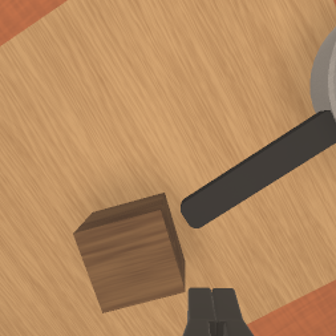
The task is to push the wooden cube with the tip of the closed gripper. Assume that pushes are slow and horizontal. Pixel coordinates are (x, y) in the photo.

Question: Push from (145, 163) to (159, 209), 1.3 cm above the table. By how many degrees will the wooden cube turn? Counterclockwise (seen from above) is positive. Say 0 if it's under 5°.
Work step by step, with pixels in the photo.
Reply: In the photo, it goes mostly down.
The center of mass is at (135, 249). Projected to the push's height, it's at (138, 241).
The push's line passes right of the center of mass.
Pushing down, right of the center of mass, turns it clockwise.
Answer: -20
